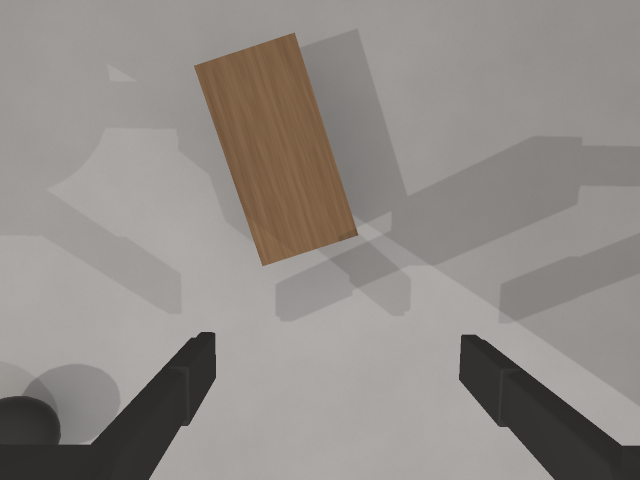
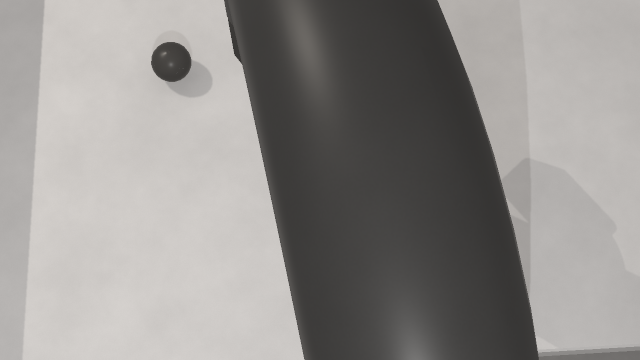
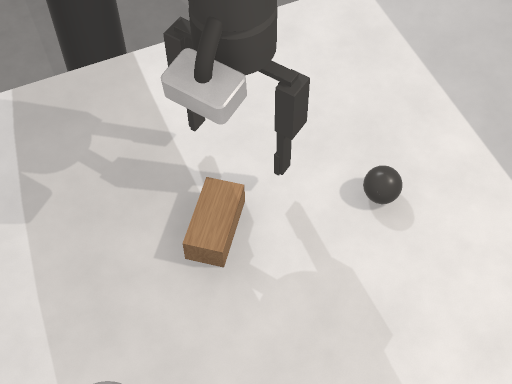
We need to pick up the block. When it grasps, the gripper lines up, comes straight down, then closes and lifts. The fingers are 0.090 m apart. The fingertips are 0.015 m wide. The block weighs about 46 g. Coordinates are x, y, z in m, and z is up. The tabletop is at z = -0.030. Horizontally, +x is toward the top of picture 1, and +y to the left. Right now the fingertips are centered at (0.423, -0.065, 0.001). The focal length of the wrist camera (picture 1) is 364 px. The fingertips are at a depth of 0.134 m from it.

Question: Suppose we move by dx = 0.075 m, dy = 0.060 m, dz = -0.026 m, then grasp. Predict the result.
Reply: A finger hits the block on the way in.

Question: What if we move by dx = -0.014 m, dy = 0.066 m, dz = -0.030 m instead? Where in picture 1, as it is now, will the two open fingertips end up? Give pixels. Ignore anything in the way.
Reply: (86, 360) and (286, 361)

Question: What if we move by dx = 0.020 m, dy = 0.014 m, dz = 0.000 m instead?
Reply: (176, 303) and (423, 305)

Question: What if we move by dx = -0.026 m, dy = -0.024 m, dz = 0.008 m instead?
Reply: (279, 434) and (531, 435)

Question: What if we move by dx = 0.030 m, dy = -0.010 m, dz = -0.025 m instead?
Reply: (252, 264) and (461, 267)
